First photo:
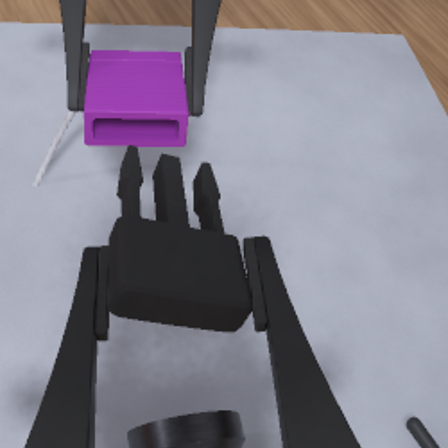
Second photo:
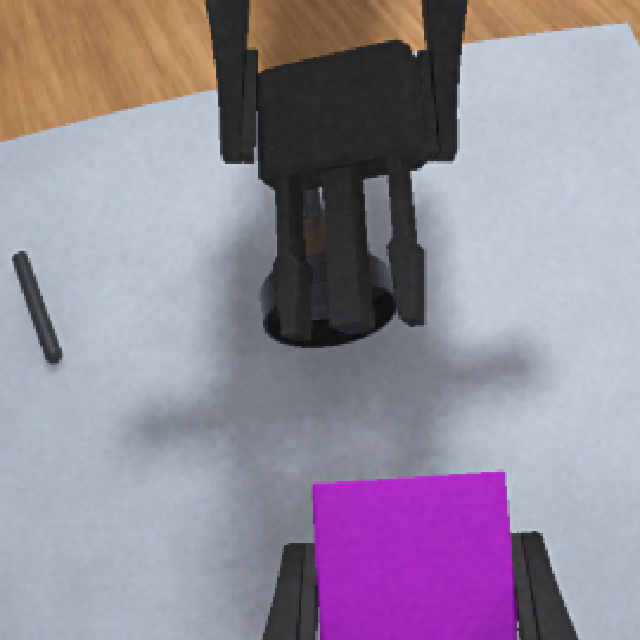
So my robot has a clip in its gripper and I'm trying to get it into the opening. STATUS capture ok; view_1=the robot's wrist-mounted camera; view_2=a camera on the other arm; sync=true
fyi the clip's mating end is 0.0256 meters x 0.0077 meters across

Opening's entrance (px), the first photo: [135, 130]
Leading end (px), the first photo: [165, 165]
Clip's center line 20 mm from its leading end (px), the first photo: [171, 216]
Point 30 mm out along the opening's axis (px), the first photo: [136, 199]
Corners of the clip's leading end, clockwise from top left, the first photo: [128, 144], [211, 163], [200, 184], [120, 167]
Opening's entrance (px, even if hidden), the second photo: [408, 480]
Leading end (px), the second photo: [353, 330]
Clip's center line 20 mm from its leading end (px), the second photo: [345, 216]
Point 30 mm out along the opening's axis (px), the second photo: [397, 310]
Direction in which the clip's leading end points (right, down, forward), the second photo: [0.08, 0.98, -0.20]
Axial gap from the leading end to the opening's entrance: 24.8 mm
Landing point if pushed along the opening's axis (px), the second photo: [361, 479]
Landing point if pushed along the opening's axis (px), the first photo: [162, 109]

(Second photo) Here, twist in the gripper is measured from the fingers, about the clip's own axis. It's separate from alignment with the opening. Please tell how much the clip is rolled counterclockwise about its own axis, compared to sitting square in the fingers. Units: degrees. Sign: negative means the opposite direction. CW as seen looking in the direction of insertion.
-22

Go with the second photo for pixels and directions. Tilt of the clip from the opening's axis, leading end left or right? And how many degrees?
1 degree right

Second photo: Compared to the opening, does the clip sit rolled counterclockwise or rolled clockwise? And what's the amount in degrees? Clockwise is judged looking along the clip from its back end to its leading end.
16 degrees clockwise

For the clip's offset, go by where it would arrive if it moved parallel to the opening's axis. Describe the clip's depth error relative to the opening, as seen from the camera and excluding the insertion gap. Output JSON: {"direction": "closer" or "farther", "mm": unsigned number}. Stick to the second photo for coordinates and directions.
{"direction": "closer", "mm": 7.8}

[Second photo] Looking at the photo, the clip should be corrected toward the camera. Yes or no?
No

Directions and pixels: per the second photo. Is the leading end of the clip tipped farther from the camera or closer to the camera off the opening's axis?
Farther

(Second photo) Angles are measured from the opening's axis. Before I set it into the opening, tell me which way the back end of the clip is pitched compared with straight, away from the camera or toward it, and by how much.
Toward the camera by 4°

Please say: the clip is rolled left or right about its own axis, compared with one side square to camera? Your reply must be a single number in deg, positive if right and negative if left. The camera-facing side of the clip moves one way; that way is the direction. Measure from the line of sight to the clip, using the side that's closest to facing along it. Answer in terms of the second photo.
-18

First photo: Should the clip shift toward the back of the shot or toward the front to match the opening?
Toward the back
